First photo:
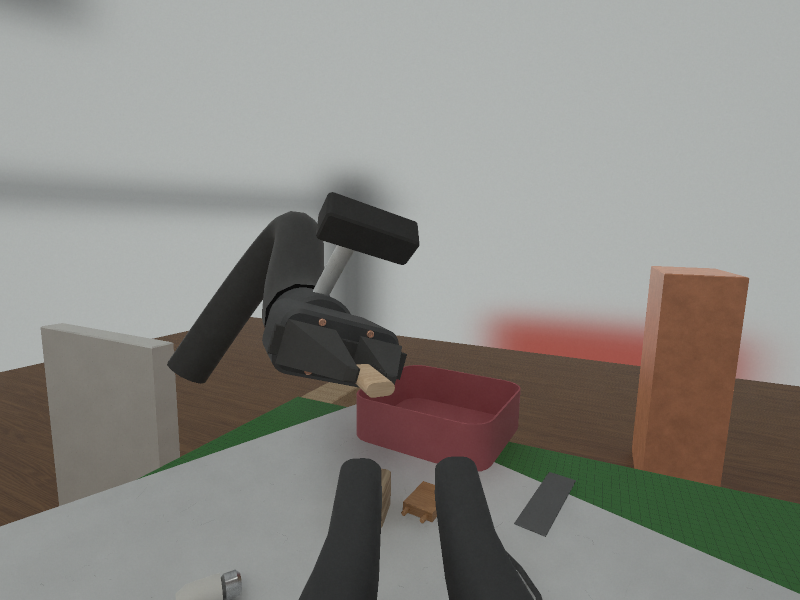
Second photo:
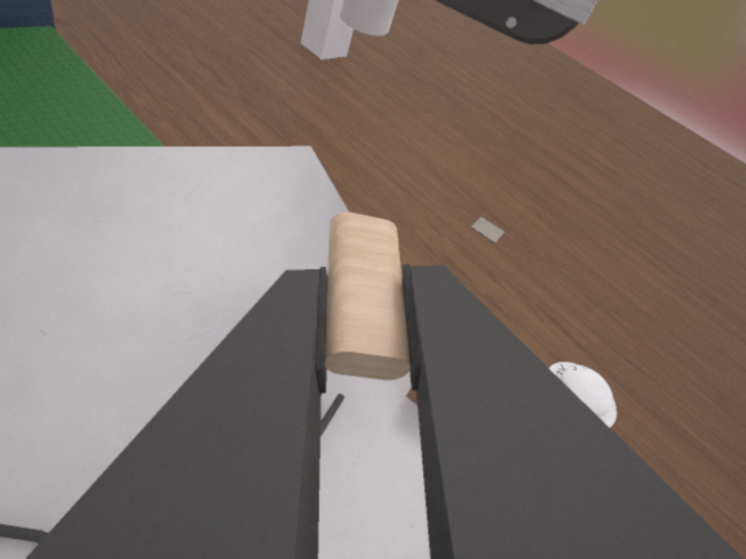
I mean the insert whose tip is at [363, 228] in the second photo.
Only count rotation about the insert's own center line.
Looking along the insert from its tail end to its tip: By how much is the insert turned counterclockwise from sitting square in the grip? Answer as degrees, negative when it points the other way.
-17
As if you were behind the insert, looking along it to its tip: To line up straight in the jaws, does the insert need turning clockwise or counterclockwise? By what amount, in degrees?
counterclockwise, 17°
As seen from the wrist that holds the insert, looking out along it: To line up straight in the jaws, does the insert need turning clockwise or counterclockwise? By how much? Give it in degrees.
counterclockwise, 17°
